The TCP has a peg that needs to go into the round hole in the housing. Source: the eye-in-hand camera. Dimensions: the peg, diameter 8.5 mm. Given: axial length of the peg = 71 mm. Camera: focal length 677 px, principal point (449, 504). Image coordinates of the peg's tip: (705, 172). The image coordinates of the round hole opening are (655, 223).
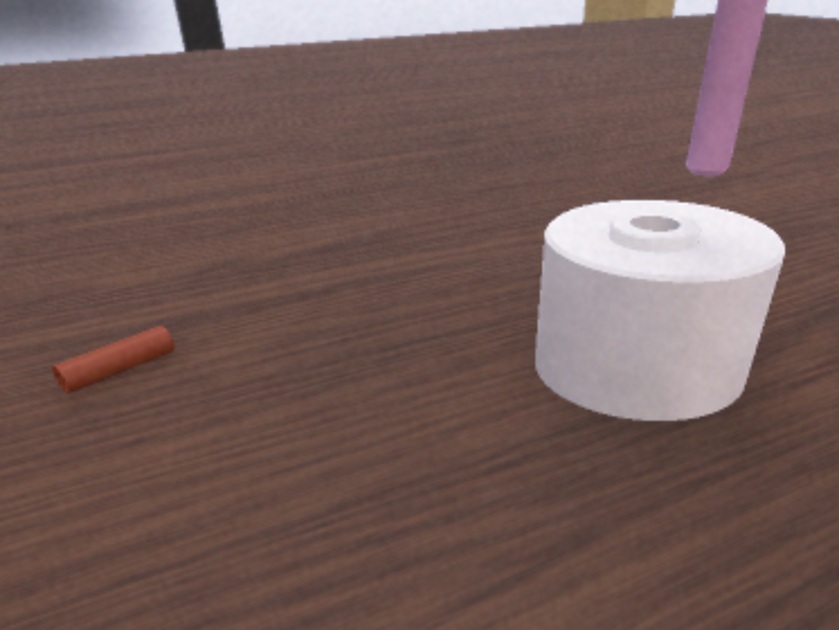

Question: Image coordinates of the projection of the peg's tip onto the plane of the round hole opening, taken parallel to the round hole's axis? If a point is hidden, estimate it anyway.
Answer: (695, 223)
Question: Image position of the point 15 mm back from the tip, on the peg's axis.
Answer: (724, 87)
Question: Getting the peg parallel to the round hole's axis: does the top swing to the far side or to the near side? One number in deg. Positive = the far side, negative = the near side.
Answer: 0
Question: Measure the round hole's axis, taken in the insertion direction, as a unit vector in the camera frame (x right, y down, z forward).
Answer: [0.01, 0.77, 0.64]
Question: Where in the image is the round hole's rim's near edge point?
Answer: (653, 231)
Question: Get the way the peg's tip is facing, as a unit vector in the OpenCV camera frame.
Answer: [0.01, 0.77, 0.64]
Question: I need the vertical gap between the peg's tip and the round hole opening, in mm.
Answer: 10.1 mm
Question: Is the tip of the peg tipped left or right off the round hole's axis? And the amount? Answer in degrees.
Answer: 0°
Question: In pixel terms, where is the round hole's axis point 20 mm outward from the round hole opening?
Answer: (673, 117)
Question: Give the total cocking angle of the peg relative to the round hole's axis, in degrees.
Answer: 0°
